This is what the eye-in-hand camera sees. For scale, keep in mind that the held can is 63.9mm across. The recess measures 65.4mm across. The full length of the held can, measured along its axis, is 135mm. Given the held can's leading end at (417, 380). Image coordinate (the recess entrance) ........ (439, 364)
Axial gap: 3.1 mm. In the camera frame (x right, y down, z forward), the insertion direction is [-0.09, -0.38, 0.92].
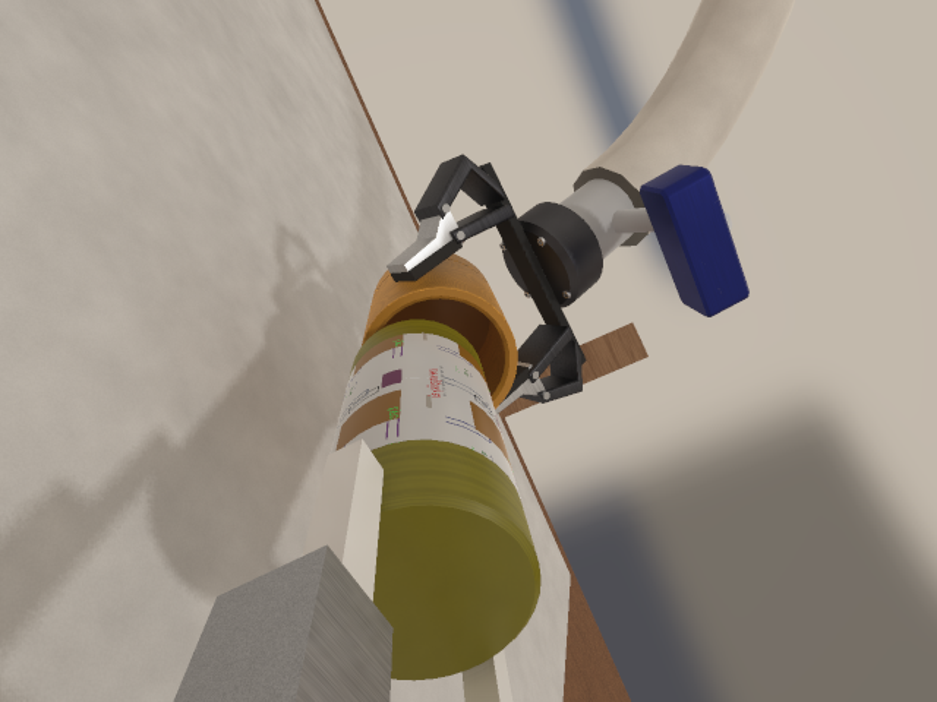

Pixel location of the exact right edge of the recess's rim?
(505, 359)
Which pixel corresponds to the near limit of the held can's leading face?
(413, 322)
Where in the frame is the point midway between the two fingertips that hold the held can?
(424, 558)
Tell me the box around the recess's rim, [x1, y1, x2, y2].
[372, 300, 505, 422]
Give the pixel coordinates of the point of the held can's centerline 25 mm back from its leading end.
(418, 404)
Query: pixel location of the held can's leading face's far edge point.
(421, 433)
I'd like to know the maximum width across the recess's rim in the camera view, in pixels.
134
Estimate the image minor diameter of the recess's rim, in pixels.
122
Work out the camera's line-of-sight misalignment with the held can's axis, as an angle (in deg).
25
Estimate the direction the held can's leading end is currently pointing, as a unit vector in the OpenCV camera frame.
[-0.09, -0.38, 0.92]
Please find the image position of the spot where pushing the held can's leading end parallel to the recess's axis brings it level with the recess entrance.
(417, 377)
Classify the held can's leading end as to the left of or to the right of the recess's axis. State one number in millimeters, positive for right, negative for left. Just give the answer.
-11.3
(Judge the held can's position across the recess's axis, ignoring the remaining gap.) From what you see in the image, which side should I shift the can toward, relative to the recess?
The right
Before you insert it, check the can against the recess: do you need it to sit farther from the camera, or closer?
Closer
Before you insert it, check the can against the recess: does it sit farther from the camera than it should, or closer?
Farther
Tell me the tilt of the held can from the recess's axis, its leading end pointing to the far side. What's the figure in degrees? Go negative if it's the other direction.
0
